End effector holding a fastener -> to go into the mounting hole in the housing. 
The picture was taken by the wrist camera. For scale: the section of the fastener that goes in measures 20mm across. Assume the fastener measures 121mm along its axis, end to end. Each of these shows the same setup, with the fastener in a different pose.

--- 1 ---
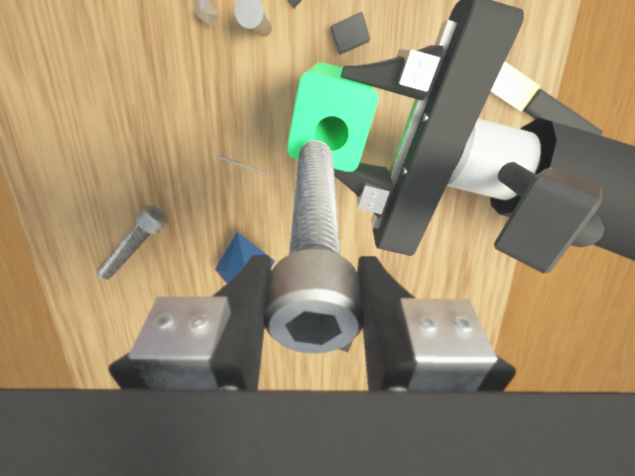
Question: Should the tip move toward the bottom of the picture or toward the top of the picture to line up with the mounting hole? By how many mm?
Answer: up, 10 mm
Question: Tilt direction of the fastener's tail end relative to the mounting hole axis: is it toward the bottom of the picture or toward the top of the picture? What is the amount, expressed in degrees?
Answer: down, 8.5°
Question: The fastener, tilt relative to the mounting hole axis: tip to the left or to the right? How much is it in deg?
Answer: left, 3.5°
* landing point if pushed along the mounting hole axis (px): (316, 149)

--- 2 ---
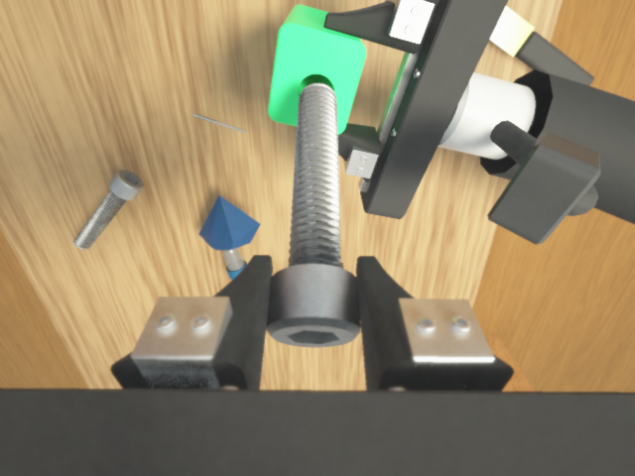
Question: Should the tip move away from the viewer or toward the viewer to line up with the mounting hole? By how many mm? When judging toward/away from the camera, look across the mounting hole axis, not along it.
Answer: away, 1 mm
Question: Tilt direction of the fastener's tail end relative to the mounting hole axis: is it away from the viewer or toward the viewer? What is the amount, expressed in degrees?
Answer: away, 20.0°
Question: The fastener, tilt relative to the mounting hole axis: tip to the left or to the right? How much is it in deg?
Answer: right, 0.6°
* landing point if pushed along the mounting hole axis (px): (317, 91)

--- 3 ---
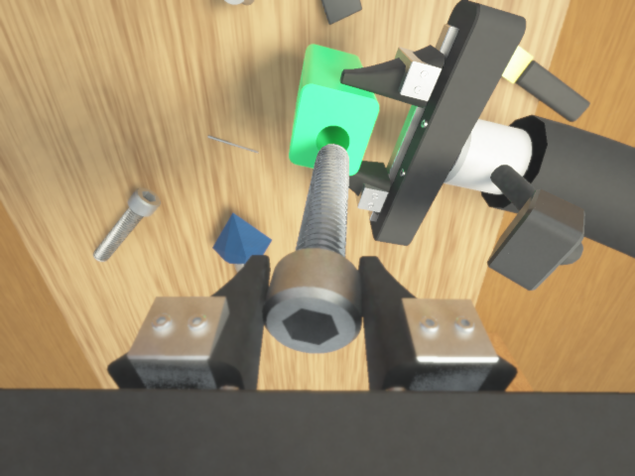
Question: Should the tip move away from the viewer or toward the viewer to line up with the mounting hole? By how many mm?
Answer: toward, 5 mm
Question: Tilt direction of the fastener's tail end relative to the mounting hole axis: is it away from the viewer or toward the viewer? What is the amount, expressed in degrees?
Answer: toward, 2.9°
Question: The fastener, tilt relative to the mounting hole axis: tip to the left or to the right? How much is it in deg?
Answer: right, 5.0°
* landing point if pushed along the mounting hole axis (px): (332, 150)

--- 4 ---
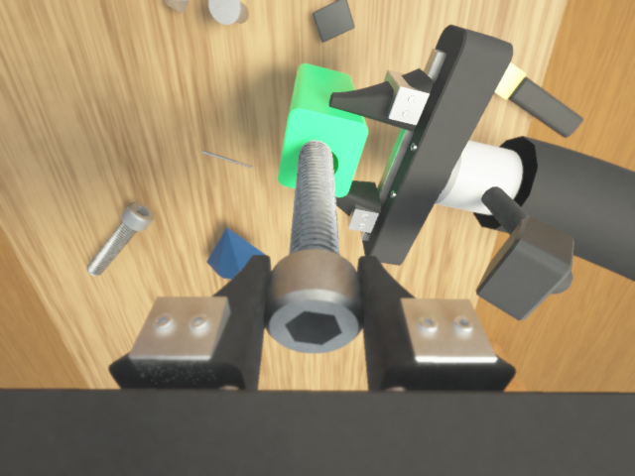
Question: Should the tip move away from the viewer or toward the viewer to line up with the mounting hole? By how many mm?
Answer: away, 7 mm
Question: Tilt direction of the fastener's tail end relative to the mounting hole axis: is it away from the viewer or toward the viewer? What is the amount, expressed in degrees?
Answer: 0.0°
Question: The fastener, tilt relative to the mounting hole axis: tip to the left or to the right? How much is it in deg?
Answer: 0.0°
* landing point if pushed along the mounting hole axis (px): (315, 153)
